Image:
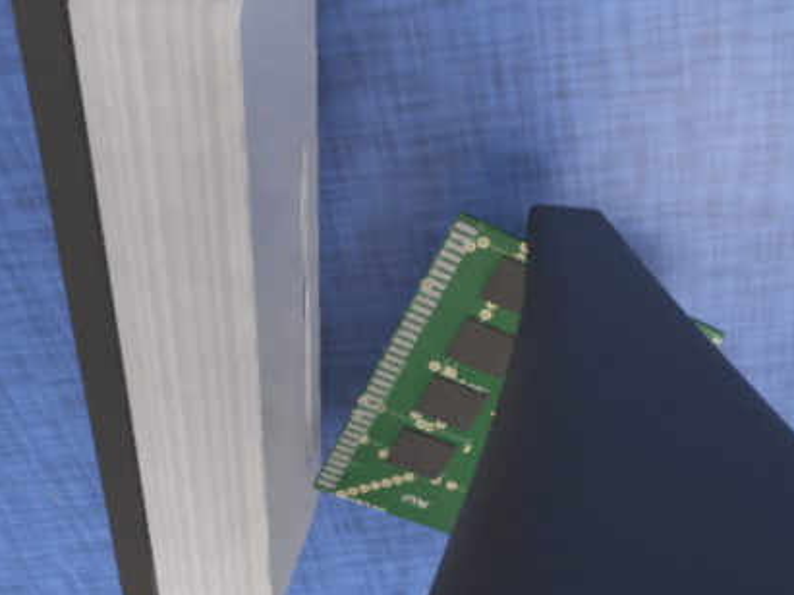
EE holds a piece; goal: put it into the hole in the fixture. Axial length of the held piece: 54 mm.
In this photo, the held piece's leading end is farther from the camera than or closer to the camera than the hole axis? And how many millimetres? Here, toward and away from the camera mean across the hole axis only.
Closer, 0.8 mm
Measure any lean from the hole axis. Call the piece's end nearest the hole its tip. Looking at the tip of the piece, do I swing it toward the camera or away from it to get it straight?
Away
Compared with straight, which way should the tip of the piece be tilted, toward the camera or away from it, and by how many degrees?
Away from the camera, 13°
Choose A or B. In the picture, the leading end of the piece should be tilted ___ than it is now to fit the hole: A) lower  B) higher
A
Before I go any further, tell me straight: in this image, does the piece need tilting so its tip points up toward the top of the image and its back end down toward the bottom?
No
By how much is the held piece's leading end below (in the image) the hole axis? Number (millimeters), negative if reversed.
5.9
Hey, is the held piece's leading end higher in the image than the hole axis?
No
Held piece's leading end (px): [379, 360]
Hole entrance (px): [306, 321]
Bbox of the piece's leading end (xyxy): [314, 215, 456, 483]
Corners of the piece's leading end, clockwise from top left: [456, 215], [455, 219], [314, 483], [316, 476]
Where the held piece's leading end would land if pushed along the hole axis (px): [299, 354]
